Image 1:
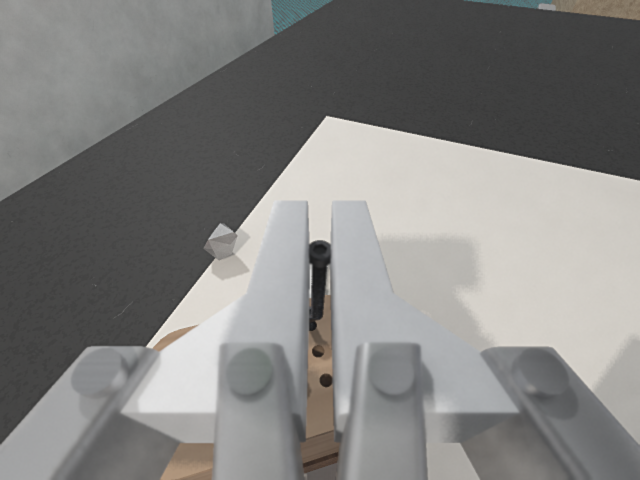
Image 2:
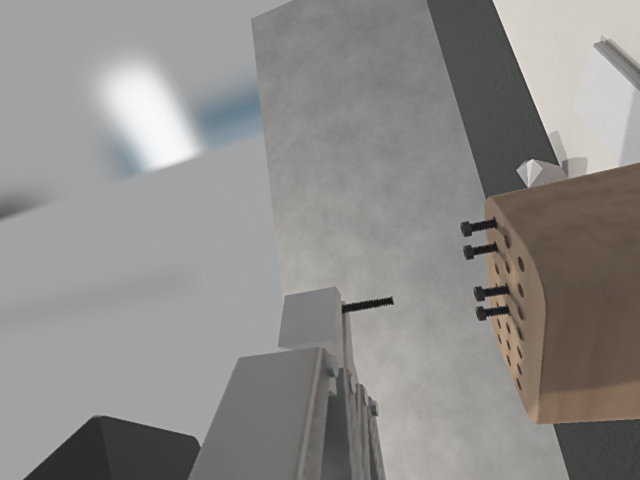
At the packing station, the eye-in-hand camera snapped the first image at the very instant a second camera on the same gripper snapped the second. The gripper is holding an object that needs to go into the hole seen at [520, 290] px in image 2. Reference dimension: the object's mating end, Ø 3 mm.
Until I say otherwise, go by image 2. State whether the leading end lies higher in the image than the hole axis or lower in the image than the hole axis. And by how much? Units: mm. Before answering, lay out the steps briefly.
Leading end at [393, 300], hole at [520, 290]
Gap along the axis ≈ 33.5 mm
Pushed straight in, it lands at [513, 280]
Its miss has a component of 10.5 px toward the top of the picture
Scale that way ≈ 3.81 px/mm
Offset = 10.5 / 3.81 = 2.8 mm
Answer: 2.8 mm higher
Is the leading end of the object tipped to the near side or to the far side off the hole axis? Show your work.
Leading end at [393, 300]
10 mm back along its center line: [361, 305]
If it were straight, that would be at [361, 305]
The difference has a component of 0.2 px to the near side
At about 0.58 px/mm, that's 0.2 / 0.58 = 0.3 mm
Its tail end leans asin(0.3 / 10) = 2° that way, so its leading end points to the far side
Answer: far side
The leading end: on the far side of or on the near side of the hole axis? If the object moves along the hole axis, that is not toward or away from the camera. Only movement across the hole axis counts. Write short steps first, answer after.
Image 2: leading end at [393, 300], hole at [520, 290]
Image 1: leading end at [317, 314], hole at [326, 380]
Let g be the gap along the axis, d the offset away from image 2's camera, and s the offset downward in image 2
s ≈ -2.8 mm
In image 2 it looks 33.5 mm out along the axis: 0.97 g + 0.25 d = 33.5
In image 1 it looks -2.8 mm across the axis (right is positive): -0.92 d - 0.4 s = -2.8
Solving: g = 33.4 mm, d = 4.3 mm
Answer: far side
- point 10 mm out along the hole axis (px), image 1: [326, 368]
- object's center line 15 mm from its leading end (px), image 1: [318, 281]
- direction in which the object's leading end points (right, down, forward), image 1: [-0.03, 0.63, 0.78]
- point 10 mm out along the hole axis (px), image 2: [480, 296]
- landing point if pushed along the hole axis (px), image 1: [317, 365]
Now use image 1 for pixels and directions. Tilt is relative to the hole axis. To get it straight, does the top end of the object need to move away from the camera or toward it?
Away
